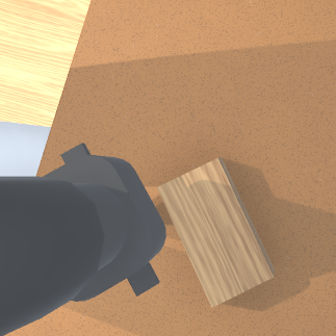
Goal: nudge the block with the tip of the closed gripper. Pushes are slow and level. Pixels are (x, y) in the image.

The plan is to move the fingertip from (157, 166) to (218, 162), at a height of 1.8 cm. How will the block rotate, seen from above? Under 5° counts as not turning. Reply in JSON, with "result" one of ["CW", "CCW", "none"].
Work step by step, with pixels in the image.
In the image, it goes mostly right.
The center of mass is at (217, 229).
The push's line passes above the center of mass.
Pushing right, above the center of mass, turns it clockwise.
Answer: {"result": "CW"}
